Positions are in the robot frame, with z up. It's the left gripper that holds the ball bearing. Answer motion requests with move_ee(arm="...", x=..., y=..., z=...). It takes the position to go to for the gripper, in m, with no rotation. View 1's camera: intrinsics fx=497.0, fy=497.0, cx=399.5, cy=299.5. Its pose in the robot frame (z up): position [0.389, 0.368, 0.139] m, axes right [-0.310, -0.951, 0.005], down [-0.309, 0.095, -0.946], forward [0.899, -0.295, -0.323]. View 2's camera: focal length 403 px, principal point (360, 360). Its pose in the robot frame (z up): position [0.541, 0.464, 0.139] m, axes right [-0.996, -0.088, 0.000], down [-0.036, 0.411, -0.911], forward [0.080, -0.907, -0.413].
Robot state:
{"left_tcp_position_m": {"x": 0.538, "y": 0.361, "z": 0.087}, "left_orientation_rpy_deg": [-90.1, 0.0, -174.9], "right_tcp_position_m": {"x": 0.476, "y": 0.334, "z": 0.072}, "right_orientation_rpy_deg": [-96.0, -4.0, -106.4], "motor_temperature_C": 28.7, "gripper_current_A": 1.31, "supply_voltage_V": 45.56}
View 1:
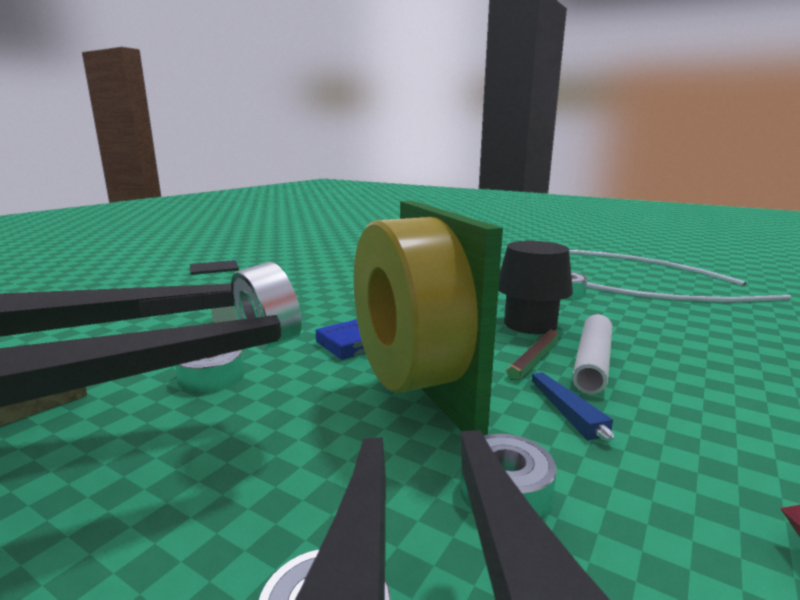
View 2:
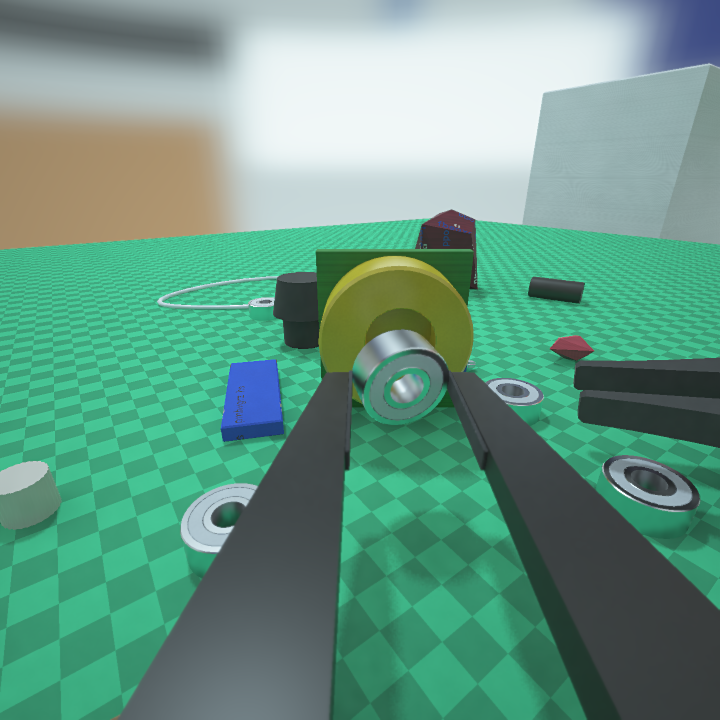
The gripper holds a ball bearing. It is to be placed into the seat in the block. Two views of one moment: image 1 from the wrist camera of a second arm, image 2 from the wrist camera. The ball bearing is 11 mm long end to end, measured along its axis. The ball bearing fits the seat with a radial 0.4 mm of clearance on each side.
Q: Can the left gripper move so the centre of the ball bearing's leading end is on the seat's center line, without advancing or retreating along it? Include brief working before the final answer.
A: Now at {"x": 0.538, "y": 0.361, "z": 0.087}
Move by {"x": -0.005, "y": 0.000, "z": -0.005}
x: 0.538 - 0.005 = 0.533
y: 0.361 + 0.000 = 0.361
z: 0.087 - 0.005 = 0.082
Answer: move_ee(arm="left", x=0.533, y=0.361, z=0.082)
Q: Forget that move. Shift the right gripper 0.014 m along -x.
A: move_ee(arm="right", x=0.462, y=0.334, z=0.072)
